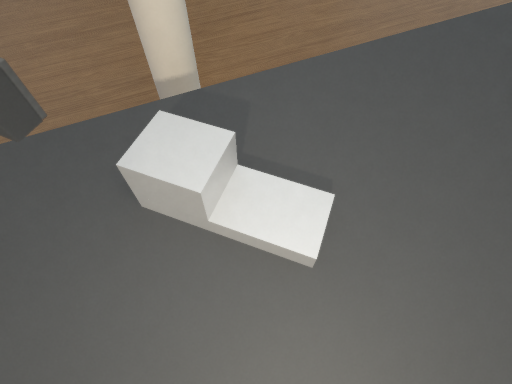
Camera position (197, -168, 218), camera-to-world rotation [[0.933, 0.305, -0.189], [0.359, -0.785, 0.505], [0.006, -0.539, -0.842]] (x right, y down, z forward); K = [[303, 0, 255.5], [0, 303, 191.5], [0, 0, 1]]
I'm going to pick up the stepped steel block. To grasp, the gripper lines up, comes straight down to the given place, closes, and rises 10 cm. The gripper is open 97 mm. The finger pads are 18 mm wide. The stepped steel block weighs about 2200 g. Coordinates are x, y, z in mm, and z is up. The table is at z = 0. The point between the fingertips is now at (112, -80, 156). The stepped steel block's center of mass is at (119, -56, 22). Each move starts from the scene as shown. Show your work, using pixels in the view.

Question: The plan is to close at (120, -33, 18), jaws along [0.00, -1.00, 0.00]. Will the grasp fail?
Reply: Open fingertips: (199, 214) and (247, 126)
Their height above the table: 18 mm
Way in: a finger hits the stepped steel block at (201, 189).
Answer: Yes

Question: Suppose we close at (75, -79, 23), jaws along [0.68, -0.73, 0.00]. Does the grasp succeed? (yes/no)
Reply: Open fingertips: (136, 145) and (161, 244)
Their height above the table: 23 mm
Way in: clear.
The fingers overlap it by 33 mm from their tips.
They meet a corner or a slope.
That's too steep for friction to hold.
Answer: no
